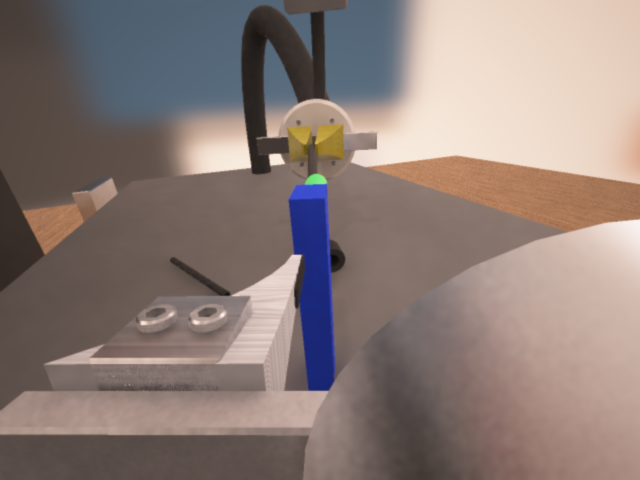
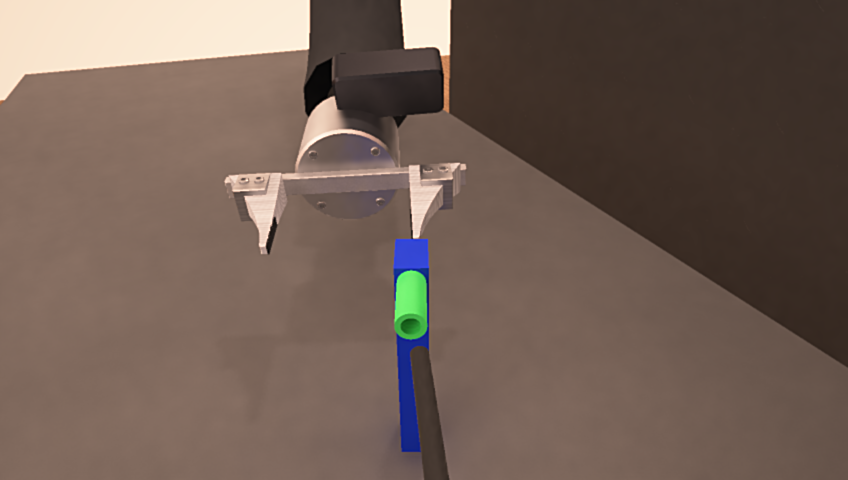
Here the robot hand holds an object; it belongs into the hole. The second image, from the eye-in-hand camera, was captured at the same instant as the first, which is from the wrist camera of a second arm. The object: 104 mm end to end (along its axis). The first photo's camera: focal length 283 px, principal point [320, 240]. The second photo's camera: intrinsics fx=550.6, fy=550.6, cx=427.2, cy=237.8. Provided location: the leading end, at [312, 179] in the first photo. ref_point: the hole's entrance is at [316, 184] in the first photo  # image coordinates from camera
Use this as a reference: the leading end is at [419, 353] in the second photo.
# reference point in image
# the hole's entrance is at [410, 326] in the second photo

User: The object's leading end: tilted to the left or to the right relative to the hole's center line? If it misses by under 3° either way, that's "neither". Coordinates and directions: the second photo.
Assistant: left

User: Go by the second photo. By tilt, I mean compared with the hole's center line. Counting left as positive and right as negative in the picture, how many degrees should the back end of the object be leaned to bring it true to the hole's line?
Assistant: 4.7°

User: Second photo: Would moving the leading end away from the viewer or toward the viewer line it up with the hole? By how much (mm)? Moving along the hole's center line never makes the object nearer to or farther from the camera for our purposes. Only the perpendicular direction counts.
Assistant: 0.0 mm

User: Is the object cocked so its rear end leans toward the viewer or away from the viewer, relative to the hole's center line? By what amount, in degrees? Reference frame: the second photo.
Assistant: 3.7° toward

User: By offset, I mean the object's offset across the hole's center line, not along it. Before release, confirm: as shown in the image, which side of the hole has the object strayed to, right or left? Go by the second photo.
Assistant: Right

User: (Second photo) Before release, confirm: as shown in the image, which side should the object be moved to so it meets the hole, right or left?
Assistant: Left
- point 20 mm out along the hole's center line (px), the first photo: [318, 176]
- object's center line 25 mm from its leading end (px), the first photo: [312, 168]
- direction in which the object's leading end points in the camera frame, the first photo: [0.03, 0.47, -0.88]
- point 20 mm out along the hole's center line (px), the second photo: [410, 366]
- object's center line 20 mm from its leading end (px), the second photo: [425, 395]
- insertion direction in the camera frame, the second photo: [-0.02, -0.50, 0.86]
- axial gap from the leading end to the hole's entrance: 14.0 mm
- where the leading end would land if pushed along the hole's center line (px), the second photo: [419, 326]
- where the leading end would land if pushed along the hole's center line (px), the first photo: [310, 185]

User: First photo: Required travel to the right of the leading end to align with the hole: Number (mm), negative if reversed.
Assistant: 3.0

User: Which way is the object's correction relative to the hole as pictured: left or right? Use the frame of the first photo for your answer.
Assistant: Right
